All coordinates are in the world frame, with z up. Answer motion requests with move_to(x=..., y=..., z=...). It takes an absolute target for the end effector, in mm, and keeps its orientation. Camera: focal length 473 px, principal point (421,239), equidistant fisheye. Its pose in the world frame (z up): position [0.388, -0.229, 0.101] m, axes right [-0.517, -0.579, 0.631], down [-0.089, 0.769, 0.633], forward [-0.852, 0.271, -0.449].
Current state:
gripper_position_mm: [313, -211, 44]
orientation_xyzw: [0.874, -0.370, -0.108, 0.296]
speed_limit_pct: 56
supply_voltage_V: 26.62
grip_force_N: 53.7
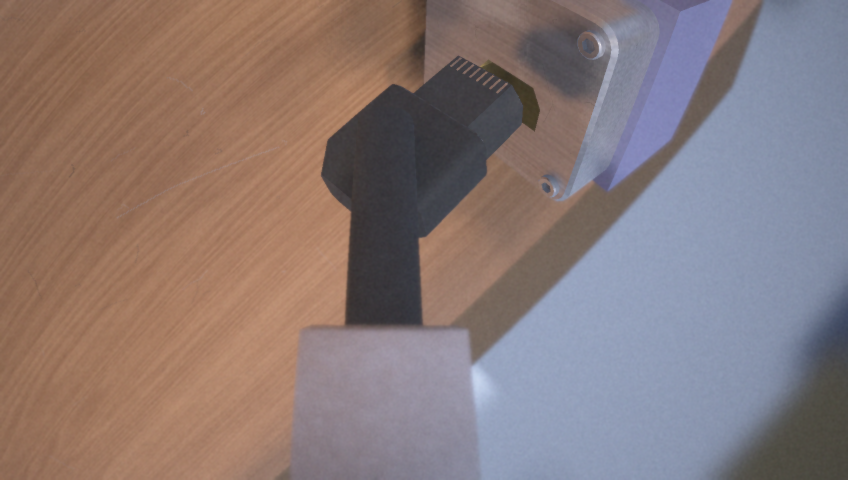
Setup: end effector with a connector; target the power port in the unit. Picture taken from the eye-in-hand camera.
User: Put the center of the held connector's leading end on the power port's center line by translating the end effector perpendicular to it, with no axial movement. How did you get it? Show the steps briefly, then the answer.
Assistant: Now at [313, -211, 44]
Move by [-5, 5, -2]
x: 313 - 5 = 308
y: -211 + 5 = -206
z: 44 - 2 = 42
Final answer: move_to(x=308, y=-206, z=42)
